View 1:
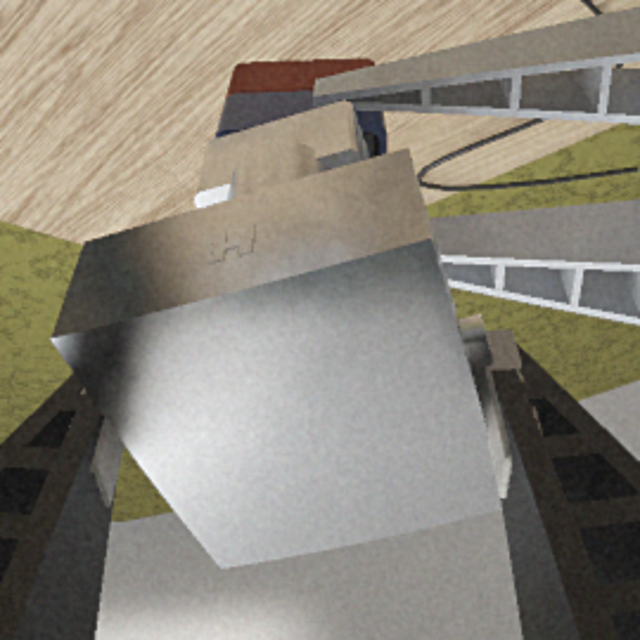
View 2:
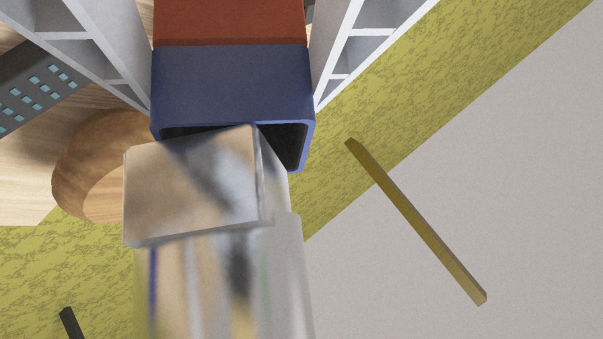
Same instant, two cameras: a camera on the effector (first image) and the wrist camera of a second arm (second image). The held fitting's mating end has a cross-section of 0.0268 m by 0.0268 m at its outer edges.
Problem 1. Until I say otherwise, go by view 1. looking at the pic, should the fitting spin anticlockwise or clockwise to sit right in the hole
clockwise

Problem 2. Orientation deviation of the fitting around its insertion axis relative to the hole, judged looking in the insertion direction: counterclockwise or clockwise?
counterclockwise

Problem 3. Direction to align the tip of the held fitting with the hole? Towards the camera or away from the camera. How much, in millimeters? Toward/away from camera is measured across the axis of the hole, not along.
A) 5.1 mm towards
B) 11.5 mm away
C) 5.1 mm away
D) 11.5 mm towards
C

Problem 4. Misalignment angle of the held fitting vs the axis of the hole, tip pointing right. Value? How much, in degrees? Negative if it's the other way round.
-2

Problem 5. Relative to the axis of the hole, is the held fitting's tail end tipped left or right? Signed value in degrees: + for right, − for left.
2

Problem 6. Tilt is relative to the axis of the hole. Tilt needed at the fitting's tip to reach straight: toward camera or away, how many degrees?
Away, 2°

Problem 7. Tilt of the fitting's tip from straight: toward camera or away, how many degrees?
Toward, 2°

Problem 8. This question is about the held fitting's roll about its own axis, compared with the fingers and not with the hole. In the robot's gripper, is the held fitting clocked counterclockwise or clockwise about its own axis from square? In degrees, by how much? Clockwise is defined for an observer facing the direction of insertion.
16° counterclockwise

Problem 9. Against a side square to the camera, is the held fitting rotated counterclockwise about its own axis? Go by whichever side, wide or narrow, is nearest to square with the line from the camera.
Yes

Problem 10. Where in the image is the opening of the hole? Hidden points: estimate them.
(303, 202)

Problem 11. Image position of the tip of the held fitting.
(300, 180)

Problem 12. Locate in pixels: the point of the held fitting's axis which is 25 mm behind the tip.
(301, 263)

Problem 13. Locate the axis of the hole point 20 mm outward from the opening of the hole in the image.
(301, 265)

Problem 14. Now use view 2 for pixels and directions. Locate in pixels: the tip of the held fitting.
(213, 158)

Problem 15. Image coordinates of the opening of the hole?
(237, 153)

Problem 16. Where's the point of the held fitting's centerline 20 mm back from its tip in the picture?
(218, 251)

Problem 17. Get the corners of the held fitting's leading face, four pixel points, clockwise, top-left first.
(125, 147), (254, 122), (284, 167), (183, 186)

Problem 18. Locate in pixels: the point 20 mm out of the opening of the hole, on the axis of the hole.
(241, 246)

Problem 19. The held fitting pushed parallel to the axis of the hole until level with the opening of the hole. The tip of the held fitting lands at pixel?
(213, 155)

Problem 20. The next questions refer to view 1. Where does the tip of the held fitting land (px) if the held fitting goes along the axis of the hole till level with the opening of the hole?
(300, 178)

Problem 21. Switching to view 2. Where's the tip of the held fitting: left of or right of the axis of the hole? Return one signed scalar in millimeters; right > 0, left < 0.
-5.2

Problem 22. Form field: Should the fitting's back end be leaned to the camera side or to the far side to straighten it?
The back end should be leaned 2° to the far side.

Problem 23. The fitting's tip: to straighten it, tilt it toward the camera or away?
Toward, by 2°.

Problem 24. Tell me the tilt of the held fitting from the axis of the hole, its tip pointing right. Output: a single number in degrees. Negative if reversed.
-2
